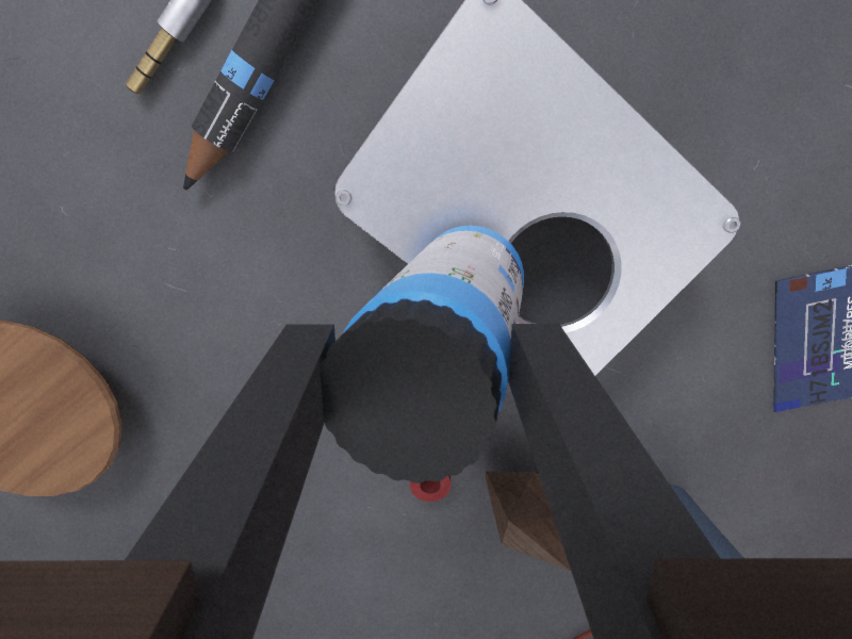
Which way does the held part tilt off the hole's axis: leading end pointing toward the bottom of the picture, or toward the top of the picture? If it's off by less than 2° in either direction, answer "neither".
neither
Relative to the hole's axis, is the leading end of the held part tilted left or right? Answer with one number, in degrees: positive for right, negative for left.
13
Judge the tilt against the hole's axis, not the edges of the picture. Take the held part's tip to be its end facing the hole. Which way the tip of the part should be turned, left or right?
It should be turned to the left.
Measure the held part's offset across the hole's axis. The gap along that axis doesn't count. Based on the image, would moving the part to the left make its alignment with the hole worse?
Yes
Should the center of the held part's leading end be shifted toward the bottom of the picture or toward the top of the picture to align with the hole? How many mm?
down, 1 mm
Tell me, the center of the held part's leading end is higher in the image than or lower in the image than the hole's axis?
higher
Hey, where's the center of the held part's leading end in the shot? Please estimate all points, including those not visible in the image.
x=471, y=276
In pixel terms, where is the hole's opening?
x=558, y=275
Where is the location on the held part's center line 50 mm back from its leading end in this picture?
x=447, y=322
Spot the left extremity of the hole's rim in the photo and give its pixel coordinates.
x=500, y=275
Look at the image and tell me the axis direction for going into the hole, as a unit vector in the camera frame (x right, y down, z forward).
[-0.01, -0.35, 0.94]
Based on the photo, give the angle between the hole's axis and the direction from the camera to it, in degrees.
21°
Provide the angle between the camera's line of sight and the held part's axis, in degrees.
17°
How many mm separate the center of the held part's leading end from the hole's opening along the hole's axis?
4 mm
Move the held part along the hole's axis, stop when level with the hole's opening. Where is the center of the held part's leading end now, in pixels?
x=470, y=274
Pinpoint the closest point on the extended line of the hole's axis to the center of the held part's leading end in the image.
x=561, y=278
